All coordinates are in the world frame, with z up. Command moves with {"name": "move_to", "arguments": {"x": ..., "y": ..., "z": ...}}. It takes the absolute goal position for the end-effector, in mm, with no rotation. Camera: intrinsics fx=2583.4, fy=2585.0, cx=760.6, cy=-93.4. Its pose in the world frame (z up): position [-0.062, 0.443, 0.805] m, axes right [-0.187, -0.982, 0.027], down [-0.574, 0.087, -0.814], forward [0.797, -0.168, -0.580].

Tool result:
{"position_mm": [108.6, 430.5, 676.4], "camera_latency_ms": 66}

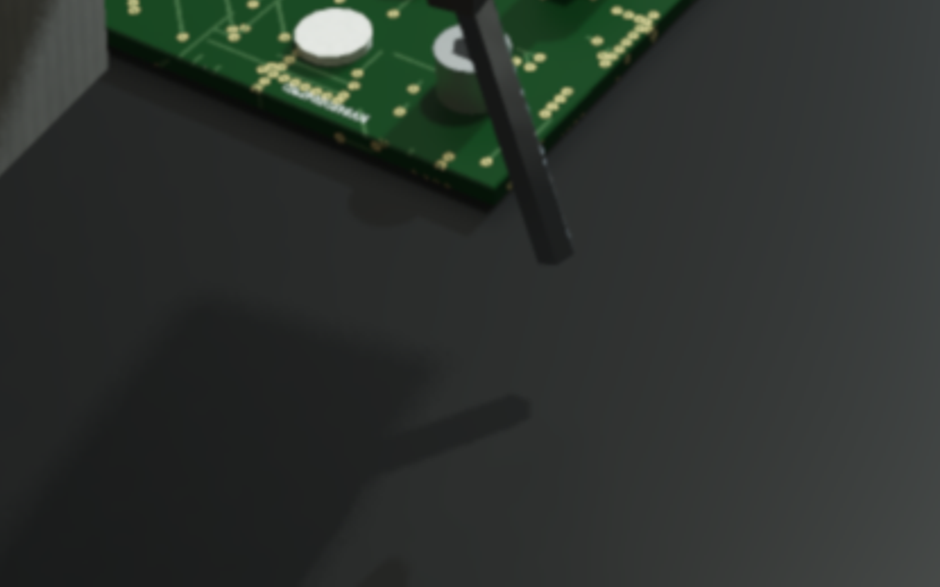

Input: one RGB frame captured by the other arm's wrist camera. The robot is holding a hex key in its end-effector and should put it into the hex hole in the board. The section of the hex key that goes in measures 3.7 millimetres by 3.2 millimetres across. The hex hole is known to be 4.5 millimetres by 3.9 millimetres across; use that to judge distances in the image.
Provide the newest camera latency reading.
66 ms
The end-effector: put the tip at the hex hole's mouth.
{"name": "move_to", "arguments": {"x": 145.5, "y": 434.4, "z": 671.0}}
